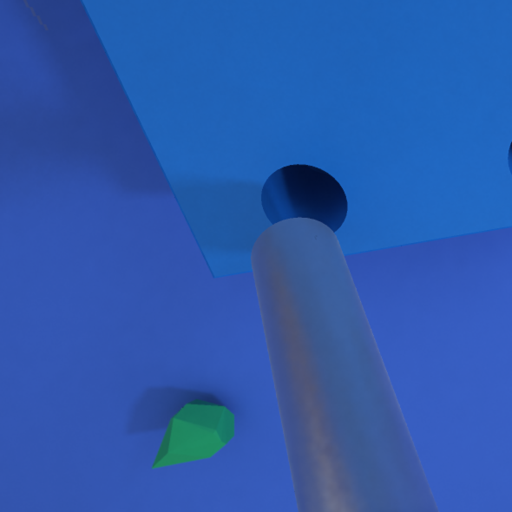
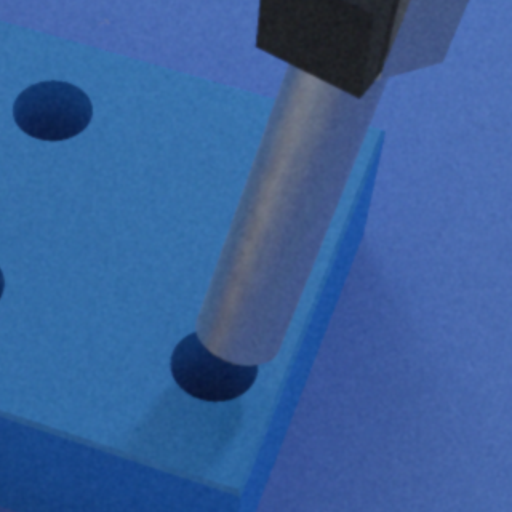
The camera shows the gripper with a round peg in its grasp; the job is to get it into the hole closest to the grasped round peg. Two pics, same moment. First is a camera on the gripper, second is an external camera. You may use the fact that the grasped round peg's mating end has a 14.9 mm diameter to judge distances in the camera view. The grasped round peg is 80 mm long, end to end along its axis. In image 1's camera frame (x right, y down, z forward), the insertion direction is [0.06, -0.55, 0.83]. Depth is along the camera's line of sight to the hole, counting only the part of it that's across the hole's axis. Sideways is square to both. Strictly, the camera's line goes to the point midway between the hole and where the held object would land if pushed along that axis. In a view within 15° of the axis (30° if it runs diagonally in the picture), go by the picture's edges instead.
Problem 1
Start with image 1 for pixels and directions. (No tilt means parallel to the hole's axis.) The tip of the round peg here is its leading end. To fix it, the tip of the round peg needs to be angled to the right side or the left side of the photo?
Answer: It needs to be angled to the right side.
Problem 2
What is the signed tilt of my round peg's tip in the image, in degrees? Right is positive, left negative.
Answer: -19°
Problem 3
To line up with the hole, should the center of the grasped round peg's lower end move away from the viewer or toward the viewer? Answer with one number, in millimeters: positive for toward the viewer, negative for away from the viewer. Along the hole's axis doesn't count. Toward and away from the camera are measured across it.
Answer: 3.2
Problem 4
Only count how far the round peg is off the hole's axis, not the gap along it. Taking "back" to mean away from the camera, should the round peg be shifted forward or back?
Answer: forward
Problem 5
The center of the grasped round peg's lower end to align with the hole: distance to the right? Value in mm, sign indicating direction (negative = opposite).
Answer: -1.3
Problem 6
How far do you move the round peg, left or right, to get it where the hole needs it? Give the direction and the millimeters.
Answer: 1.3 mm left
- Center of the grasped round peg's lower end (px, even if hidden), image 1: (294, 250)
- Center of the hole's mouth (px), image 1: (304, 203)
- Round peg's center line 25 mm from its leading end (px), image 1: (322, 349)
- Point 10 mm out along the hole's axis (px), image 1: (293, 233)
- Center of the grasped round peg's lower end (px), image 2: (235, 341)
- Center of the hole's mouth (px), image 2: (214, 364)
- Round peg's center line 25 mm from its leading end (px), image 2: (279, 225)
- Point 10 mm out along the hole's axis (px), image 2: (218, 332)
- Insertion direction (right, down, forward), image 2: [0.01, 0.53, 0.84]
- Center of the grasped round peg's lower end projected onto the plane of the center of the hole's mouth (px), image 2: (231, 374)
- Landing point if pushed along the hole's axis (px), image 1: (305, 220)
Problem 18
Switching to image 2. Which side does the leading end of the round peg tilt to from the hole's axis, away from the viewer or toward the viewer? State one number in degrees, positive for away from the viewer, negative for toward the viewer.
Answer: -17
